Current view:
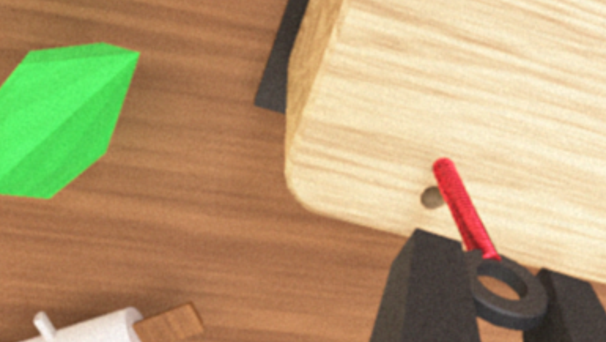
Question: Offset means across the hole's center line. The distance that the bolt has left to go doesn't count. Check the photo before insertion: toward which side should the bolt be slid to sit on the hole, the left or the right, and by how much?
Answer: The left, 3.1 mm

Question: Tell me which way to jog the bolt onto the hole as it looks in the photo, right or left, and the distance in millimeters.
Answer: Left, 3.1 millimeters

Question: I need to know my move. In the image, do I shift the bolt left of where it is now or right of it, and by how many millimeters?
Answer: Left of it, 3.1 mm

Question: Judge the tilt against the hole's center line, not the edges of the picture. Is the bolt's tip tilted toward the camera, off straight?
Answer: Yes.

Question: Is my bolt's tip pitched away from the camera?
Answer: No.

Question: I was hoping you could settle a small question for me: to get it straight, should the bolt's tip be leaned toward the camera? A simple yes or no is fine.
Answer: No

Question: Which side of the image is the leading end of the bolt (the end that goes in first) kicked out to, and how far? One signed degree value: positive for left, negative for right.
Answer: 4°

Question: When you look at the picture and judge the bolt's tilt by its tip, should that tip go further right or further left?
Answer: The tip should go further right.

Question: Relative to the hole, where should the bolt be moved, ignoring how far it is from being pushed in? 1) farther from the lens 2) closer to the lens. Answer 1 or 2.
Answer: 1

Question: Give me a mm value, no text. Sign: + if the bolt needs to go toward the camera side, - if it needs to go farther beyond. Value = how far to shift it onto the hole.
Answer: -7.4
